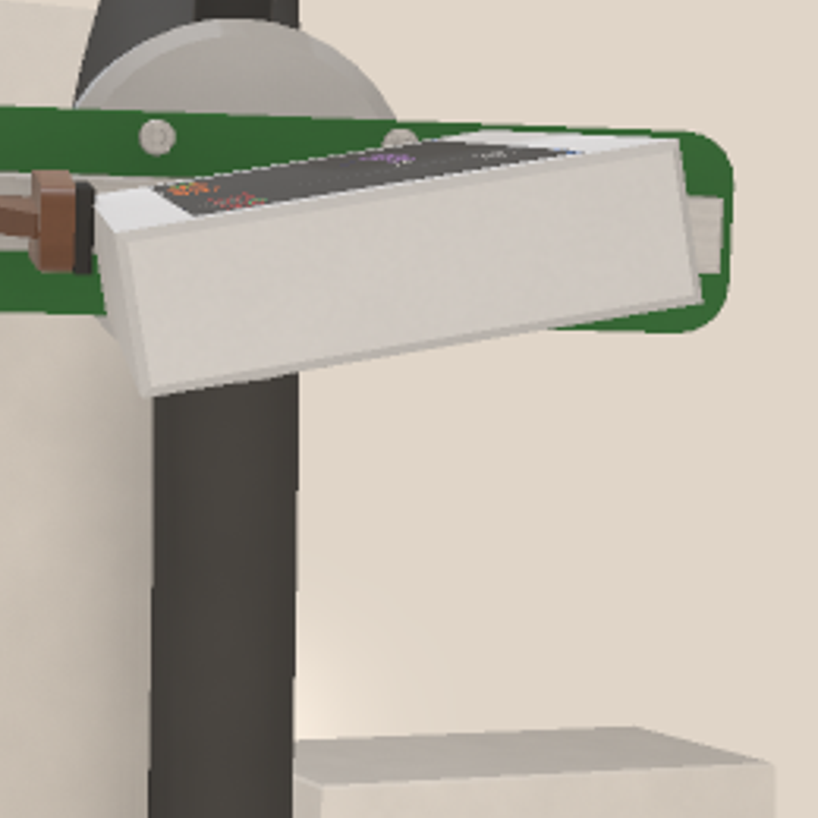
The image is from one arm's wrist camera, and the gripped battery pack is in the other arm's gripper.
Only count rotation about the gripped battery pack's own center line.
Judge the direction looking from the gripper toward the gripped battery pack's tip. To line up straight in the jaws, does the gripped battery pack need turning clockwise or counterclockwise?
counterclockwise
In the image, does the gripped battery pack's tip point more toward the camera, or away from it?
toward
